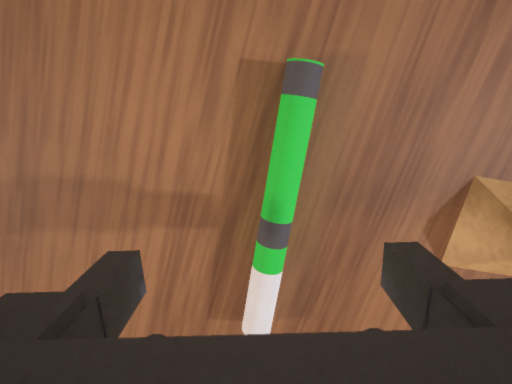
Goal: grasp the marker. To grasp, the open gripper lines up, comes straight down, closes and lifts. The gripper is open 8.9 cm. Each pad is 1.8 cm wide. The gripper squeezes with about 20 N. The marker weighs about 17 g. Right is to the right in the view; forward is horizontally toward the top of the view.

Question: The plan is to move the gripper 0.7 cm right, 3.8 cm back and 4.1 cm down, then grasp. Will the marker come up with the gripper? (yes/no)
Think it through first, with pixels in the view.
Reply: Open fingertips: (191, 292) and (354, 287)
Their height above the table: 0.6 cm
Way in: clear.
The fingers overlap it by 1.0 cm from their tips.
Width at the pads: 1.8 cm
Once gripped, the pads press on it head-on.
Weight: about 17 g
Center of mass: (277, 214), 4.5 cm horizontally from the middle of where it's gripped
The pads can hold that.
Answer: yes

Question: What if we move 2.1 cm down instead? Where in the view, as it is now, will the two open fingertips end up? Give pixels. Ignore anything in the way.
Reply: (161, 245) and (361, 239)

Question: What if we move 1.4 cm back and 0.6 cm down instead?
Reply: (152, 293) and (371, 287)

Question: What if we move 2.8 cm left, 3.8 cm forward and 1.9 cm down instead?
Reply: (83, 160) and (303, 153)

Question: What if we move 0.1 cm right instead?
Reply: (145, 271) and (383, 263)

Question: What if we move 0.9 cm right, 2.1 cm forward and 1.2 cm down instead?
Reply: (172, 207) and (399, 199)

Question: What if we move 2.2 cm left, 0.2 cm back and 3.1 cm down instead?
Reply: (122, 239) and (307, 233)
